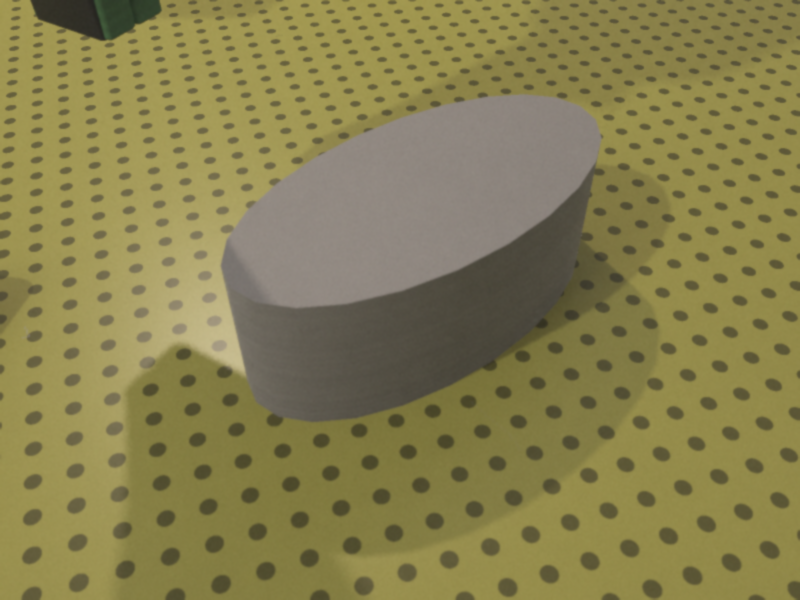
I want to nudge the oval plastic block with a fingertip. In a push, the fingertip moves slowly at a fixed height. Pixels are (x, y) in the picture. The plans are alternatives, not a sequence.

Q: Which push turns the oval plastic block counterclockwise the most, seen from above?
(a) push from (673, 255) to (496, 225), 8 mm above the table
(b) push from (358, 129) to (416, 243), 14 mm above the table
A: (a)

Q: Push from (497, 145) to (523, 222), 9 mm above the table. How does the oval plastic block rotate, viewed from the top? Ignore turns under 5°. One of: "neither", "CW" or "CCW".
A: CW

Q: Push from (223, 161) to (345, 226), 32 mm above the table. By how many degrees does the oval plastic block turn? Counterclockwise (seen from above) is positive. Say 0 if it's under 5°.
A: 24

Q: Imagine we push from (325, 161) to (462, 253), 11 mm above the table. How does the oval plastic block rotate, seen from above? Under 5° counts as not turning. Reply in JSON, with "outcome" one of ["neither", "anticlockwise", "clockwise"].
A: {"outcome": "clockwise"}

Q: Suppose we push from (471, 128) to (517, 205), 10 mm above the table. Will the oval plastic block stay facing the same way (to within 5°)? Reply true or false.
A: false

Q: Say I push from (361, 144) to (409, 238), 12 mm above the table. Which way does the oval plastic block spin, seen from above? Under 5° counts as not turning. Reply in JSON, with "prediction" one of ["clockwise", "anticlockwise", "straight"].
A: {"prediction": "straight"}
